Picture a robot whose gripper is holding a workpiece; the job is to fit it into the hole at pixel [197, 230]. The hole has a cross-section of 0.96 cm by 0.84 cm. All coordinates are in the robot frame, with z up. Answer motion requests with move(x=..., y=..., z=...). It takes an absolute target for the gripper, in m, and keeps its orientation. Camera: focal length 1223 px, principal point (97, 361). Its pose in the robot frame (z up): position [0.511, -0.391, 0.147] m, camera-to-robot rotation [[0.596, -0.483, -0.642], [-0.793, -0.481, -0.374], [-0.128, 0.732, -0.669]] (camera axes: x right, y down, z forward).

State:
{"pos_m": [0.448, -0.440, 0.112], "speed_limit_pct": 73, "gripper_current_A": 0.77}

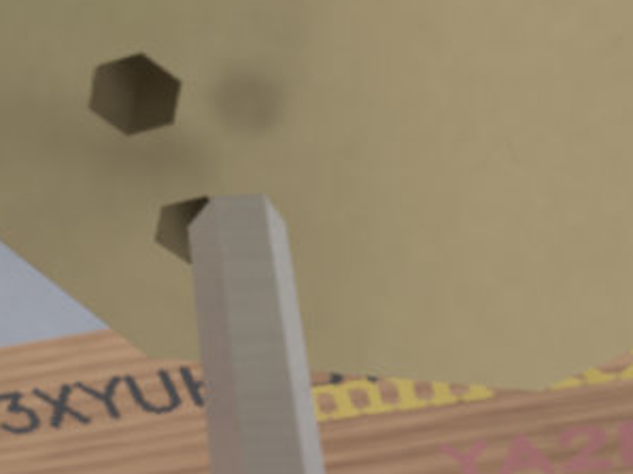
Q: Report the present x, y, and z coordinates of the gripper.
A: [0.448, -0.440, 0.112]
